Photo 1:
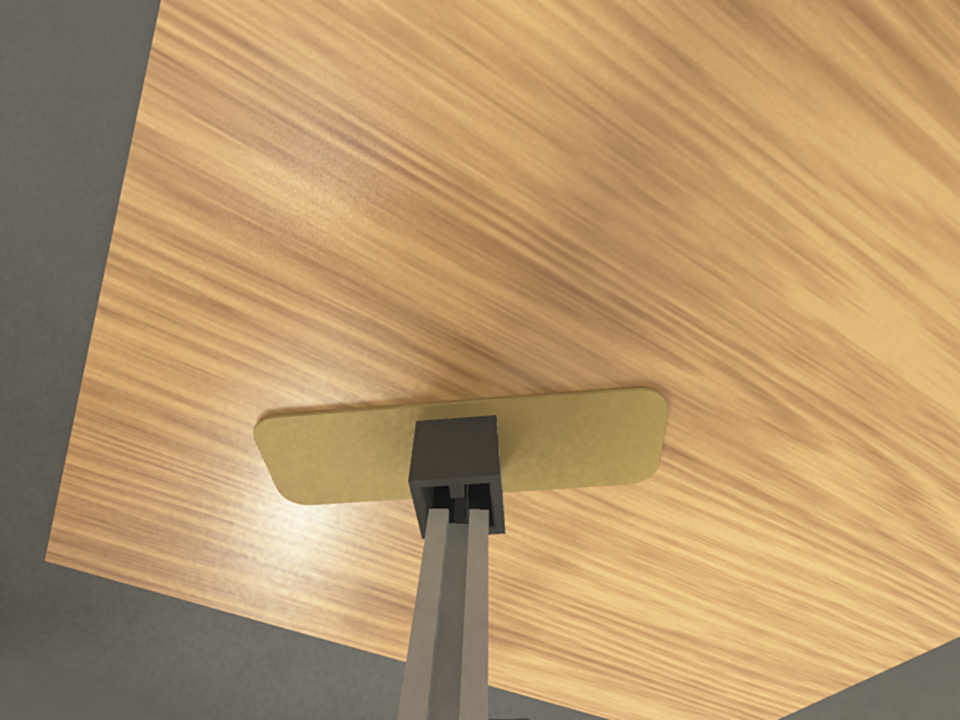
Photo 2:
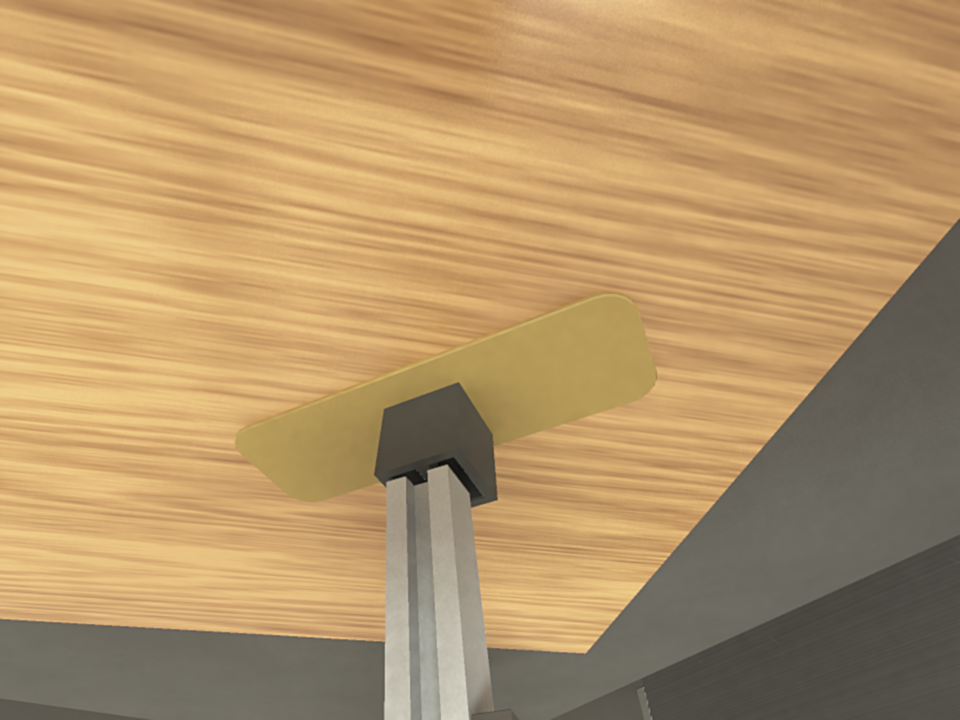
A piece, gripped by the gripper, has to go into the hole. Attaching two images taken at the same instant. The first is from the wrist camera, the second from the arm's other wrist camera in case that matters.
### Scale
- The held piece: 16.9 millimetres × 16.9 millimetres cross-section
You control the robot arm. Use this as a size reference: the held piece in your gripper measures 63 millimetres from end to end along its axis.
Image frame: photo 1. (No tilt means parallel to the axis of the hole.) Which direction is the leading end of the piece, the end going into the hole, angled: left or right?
right
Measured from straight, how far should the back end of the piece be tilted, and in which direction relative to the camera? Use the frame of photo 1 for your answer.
8.4°, away from the camera
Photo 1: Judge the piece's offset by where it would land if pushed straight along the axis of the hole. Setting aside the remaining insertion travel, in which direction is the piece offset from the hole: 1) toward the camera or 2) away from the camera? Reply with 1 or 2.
2
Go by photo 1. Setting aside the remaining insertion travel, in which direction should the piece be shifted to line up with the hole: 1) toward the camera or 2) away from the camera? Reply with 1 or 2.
1
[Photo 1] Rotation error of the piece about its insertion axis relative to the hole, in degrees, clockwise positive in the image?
+4.8
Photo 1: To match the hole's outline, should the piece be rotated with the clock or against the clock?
against
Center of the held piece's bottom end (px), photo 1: (459, 531)
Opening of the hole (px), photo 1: (459, 508)
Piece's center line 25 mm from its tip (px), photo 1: (454, 607)
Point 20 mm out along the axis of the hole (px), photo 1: (457, 571)
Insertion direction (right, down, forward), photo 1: [0.00, -0.56, 0.83]
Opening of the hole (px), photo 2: (437, 488)
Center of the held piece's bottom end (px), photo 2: (429, 488)
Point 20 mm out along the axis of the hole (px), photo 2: (435, 554)
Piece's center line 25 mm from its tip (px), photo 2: (434, 584)
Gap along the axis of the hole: 3.8 mm
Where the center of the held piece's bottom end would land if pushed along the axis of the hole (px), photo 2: (429, 476)
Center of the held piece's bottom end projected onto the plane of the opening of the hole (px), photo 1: (459, 521)
